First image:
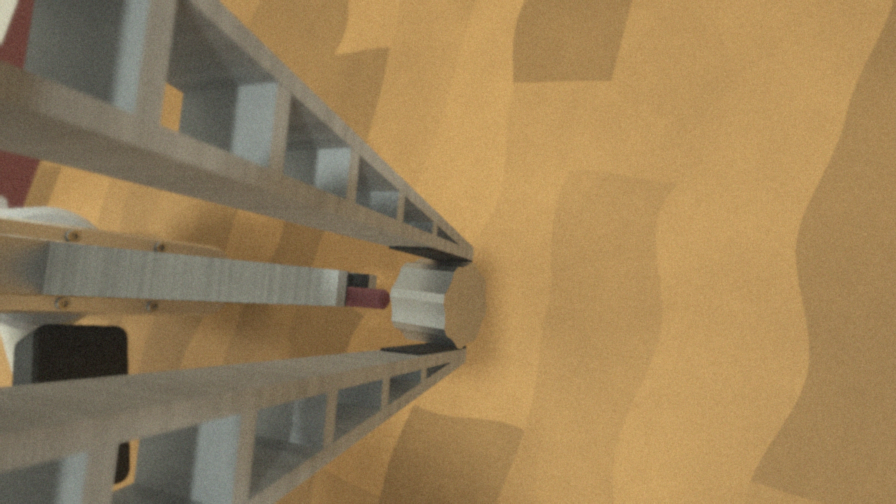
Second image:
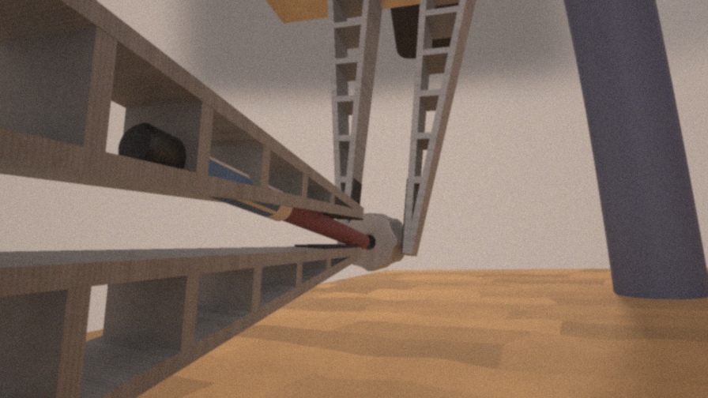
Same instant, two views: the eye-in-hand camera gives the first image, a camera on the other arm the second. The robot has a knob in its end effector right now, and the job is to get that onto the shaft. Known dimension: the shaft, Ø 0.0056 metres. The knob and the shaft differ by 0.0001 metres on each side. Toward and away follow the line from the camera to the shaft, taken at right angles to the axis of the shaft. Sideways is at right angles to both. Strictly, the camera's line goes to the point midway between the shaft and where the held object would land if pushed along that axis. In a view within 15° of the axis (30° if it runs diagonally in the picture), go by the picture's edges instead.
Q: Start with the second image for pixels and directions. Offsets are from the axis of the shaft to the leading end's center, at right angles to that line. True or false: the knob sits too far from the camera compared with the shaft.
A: True

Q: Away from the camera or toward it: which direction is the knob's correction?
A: Toward the camera.

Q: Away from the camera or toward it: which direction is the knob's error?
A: Away from the camera.

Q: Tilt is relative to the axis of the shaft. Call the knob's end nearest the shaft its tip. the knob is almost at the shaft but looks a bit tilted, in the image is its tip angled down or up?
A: its tip is angled down.

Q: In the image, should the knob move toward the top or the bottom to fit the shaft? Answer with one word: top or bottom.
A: bottom

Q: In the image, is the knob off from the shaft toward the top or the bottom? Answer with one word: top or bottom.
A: top

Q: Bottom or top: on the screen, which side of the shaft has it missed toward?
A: top
